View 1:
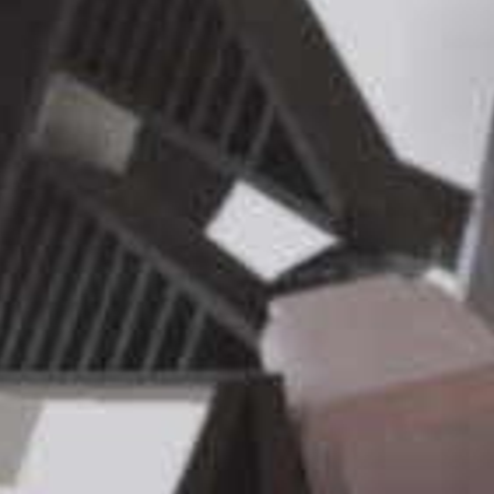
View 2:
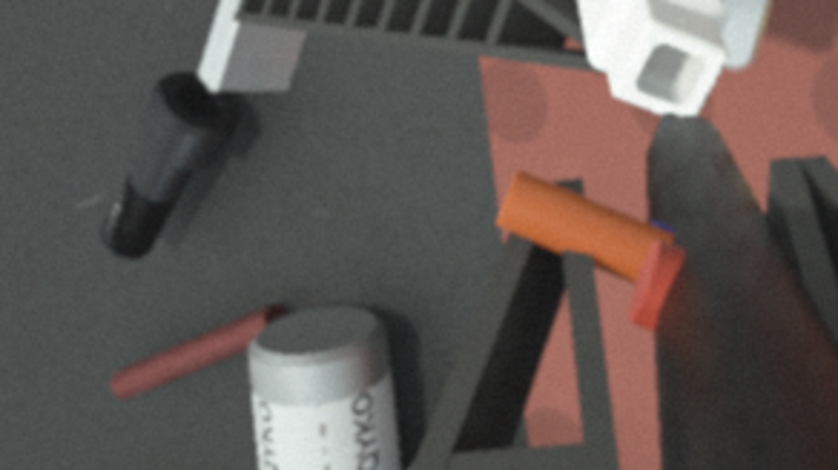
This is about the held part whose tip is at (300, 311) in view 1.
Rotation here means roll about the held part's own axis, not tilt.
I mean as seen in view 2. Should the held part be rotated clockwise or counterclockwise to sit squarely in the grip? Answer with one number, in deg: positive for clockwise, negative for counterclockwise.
-28
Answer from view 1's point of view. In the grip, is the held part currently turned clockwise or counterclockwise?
Counterclockwise
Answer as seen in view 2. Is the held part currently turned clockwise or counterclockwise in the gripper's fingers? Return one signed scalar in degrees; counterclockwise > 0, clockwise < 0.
-28
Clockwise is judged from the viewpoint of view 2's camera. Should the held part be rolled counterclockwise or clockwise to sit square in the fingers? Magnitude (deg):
28 deg counterclockwise
